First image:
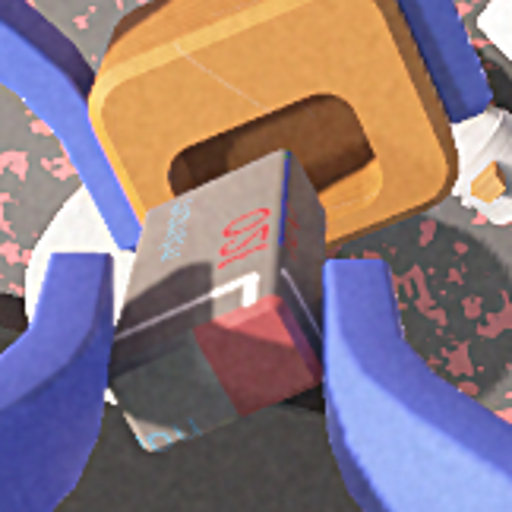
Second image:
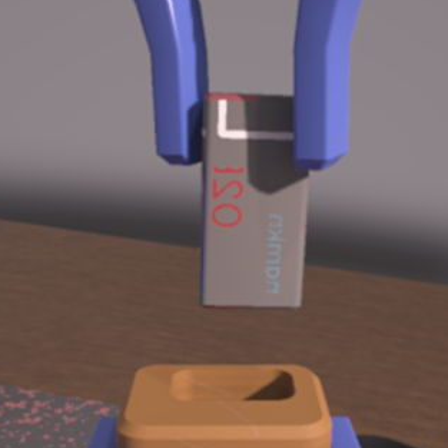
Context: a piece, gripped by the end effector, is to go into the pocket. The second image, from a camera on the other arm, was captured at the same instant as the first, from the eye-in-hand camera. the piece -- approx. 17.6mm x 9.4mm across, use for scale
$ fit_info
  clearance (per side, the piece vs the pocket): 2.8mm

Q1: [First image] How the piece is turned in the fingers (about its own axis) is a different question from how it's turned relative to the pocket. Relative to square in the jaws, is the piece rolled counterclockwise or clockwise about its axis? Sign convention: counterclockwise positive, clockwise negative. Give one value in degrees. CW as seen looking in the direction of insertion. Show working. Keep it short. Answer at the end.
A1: Across its leading end, its midline runs from (169, 244) to (303, 183)
Square in the fingers, that would run from (160, 210) to (311, 217)
So it's rolled about 29° counterclockwise
=> 29
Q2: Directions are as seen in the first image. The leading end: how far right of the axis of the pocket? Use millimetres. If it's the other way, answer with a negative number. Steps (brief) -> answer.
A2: Leading end at (235, 214), pocket at (275, 177)
Gap along the axis ≈ 17.1 mm
Pushed straight in, it lands at (240, 157)
Its miss has a component of 35.6 px left
Scale that way ≈ 8.76 px/mm
Offset = 35.6 / 8.76 = 4.1 mm
=> -4.1
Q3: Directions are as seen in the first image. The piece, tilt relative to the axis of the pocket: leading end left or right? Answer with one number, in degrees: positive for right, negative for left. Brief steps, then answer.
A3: Leading end at (235, 214)
30 mm back along its center line: (216, 349)
If it were straight, that would be at (225, 341)
The difference has a component of 8.8 px left
At about 11.32 px/mm, that's 8.8 / 11.32 = 0.8 mm
Its back end leans asin(0.8 / 30) = 2° that way, so its leading end points right
=> 2
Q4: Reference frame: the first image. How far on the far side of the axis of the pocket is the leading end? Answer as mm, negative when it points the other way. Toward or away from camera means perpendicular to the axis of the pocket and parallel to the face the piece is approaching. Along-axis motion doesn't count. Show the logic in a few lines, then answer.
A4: The first image: leading end at (235, 214), pocket at (275, 177)
The second image: leading end at (248, 302), pocket at (232, 384)
Let g be the gap along the axis, d the offset away from the first image's camera, and s the offset to the right in the first image
s ≈ -4.1 mm
In the first image it looks 3.9 mm out along the axis: 0.36 g + 0.93 d + 0.03 s = 3.9
In the second image it looks 14.3 mm out along the axis: 0.92 g + 0.35 d + 0.18 s = 14.3
Solving: g = 17.2 mm, d = -2.3 mm
=> -2.3
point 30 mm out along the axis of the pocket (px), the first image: (272, 286)
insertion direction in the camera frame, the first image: [0.02, -0.30, 0.95]
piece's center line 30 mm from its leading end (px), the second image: (256, 129)
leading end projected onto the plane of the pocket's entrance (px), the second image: (247, 392)
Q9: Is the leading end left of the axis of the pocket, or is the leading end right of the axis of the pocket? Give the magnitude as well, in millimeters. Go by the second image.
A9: right, 2.7 mm
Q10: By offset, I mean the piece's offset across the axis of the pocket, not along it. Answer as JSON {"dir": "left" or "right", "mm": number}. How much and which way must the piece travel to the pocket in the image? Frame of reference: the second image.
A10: {"dir": "left", "mm": 2.7}
